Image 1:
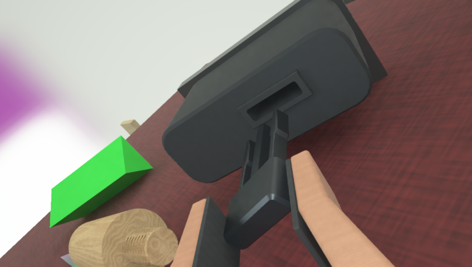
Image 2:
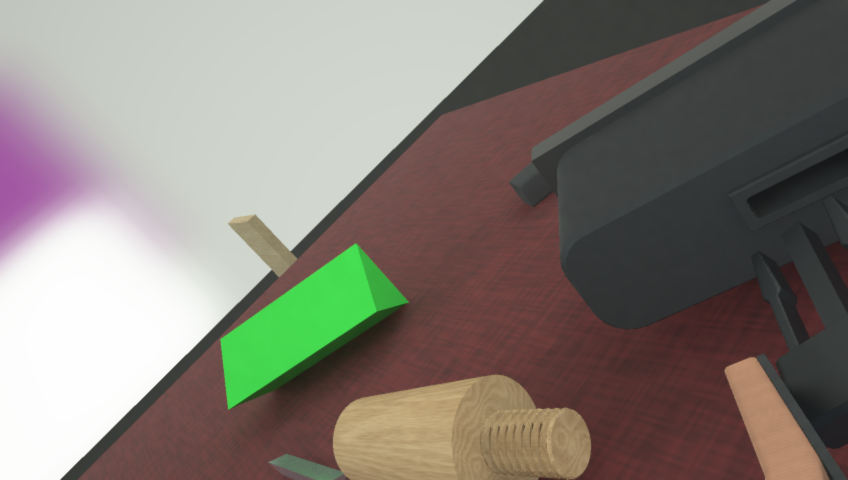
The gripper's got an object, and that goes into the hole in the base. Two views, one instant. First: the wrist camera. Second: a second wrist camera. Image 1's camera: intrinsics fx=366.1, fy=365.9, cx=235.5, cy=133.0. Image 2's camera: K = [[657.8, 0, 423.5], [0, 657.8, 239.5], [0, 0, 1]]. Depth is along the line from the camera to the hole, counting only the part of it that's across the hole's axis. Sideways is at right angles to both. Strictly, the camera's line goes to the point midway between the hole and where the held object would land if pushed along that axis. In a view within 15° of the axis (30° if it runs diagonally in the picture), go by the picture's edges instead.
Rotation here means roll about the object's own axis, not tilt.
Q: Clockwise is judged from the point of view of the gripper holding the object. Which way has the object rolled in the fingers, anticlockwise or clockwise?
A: anticlockwise
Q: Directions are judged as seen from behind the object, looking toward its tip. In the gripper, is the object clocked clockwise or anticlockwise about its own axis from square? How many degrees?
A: anticlockwise, 26°
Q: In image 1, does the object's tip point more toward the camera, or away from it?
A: away
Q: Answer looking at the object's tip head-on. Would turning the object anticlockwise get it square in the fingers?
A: yes
